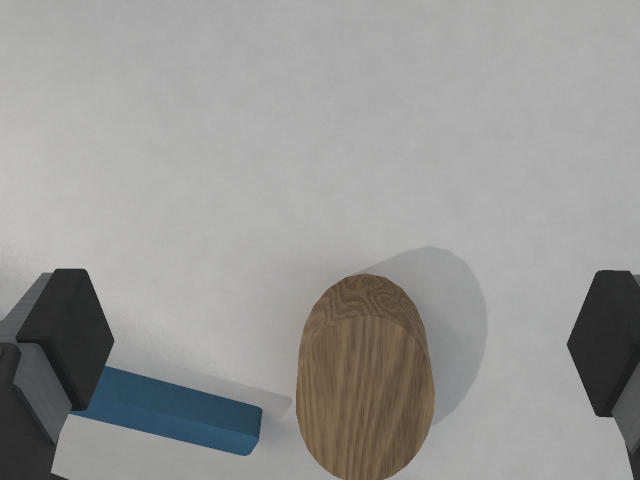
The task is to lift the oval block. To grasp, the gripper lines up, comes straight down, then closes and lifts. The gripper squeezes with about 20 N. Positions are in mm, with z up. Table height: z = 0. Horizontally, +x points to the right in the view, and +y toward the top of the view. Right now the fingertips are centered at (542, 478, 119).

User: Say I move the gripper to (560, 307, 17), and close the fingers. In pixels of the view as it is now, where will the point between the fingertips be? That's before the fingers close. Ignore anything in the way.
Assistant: (363, 387)

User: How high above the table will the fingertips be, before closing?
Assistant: 17 mm

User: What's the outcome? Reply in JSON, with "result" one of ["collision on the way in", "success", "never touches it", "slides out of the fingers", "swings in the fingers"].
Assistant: {"result": "success"}
